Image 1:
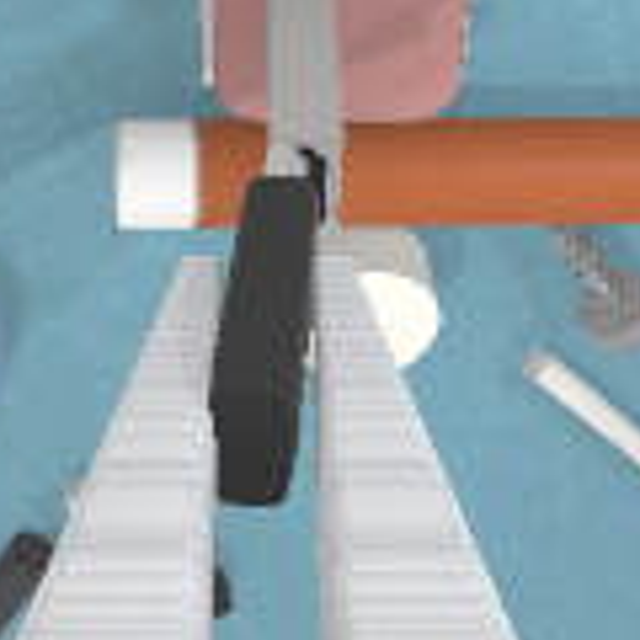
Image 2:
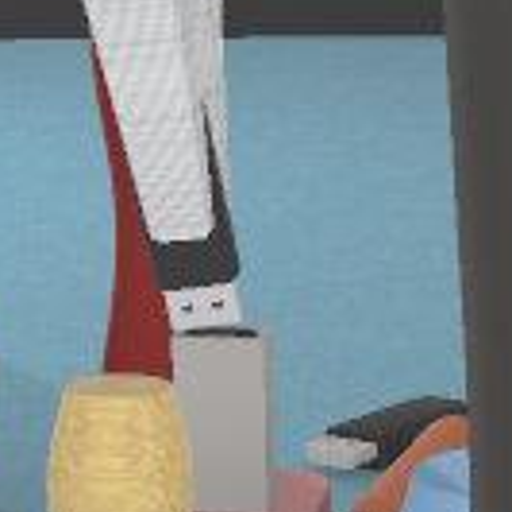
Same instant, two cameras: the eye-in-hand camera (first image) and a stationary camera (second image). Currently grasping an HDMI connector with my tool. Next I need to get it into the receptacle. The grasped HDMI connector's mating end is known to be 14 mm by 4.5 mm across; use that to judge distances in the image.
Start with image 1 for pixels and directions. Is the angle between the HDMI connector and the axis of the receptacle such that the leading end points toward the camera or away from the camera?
Away
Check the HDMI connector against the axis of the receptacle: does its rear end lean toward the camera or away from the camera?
Toward
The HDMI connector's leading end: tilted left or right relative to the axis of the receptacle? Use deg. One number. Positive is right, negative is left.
5
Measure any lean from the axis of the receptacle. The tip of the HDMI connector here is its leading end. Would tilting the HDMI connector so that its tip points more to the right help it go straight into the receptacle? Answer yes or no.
no
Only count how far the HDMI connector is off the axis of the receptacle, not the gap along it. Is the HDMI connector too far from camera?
No
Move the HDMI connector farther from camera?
Yes
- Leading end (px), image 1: [286, 193]
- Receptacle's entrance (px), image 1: [305, 192]
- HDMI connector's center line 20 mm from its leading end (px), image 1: [273, 284]
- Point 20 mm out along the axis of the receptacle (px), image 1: [309, 303]
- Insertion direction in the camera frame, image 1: [-0.01, -0.71, 0.70]
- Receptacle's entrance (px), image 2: [222, 332]
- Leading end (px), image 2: [209, 322]
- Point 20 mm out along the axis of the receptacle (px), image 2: [219, 233]
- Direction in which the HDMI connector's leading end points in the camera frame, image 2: [0.17, 0.91, 0.38]
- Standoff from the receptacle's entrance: 2.5 mm
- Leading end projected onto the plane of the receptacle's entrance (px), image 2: [210, 335]
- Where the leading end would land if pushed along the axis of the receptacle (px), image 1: [286, 180]
